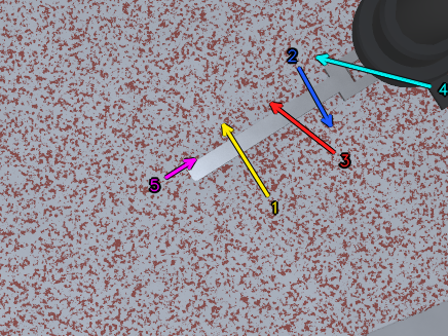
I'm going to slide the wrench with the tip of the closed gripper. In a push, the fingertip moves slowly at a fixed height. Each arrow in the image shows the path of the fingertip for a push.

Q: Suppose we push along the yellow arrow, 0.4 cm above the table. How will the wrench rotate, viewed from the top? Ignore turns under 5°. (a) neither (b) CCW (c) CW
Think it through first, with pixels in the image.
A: The push goes from (267, 195) to (223, 125).
In the image, it goes mostly up.
The center of mass is at (288, 113).
The push's line passes left of the center of mass.
Pushing up, left of the center of mass, turns it clockwise.
Answer: c
